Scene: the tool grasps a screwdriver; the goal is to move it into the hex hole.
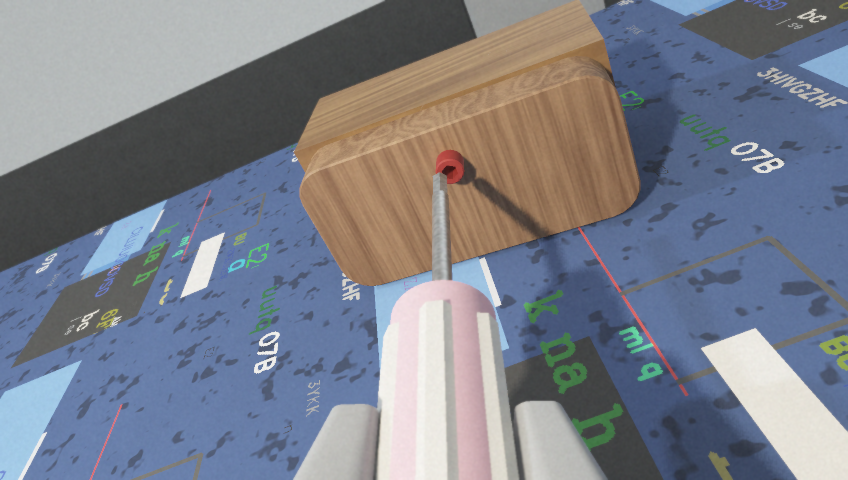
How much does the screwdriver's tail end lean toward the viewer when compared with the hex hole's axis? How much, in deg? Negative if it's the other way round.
0
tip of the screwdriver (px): [439, 178]
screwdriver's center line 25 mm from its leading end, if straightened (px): [437, 230]
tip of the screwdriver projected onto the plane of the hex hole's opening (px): [440, 160]
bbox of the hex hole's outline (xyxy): [441, 165, 457, 179]
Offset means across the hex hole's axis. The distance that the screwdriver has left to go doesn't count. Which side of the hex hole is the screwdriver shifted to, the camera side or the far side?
The camera side, 4 mm.
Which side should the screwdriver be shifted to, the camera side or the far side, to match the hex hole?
The far side, 4 mm.
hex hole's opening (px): [449, 172]
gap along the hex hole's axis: 11 mm
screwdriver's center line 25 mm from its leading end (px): [441, 229]
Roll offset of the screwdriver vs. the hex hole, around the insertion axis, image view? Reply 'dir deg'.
cw 20
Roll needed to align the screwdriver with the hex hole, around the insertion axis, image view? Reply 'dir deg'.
ccw 20
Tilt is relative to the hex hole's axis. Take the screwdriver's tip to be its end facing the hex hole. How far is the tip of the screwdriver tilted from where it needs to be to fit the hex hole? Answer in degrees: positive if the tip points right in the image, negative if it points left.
-2°
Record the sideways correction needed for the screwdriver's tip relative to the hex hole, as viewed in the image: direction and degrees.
Right, 2°
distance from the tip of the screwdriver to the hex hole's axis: 5 mm
